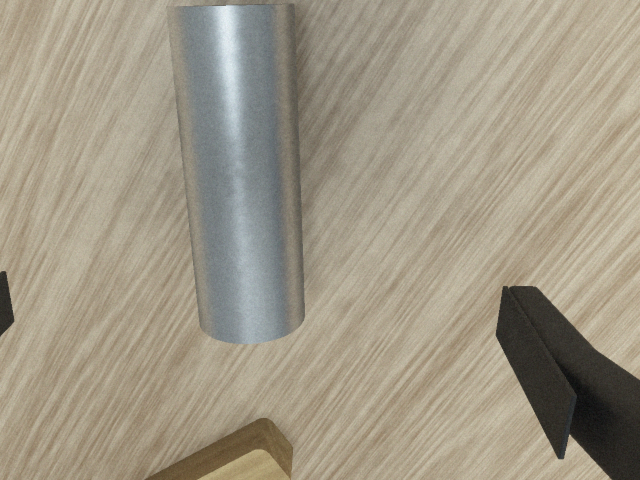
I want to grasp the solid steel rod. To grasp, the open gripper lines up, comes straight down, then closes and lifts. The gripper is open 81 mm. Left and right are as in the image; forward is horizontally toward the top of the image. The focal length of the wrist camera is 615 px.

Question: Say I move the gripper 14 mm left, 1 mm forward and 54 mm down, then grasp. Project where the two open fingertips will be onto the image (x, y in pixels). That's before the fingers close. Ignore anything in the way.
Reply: [55, 192] and [383, 201]

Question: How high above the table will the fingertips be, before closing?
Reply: 38 mm

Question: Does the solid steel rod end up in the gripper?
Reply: No.

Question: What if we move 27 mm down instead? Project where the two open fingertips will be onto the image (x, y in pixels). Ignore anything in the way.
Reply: [72, 238] and [464, 250]

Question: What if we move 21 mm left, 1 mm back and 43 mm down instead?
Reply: [8, 217] and [358, 227]

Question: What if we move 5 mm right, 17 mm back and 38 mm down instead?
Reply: [120, 287] and [468, 297]
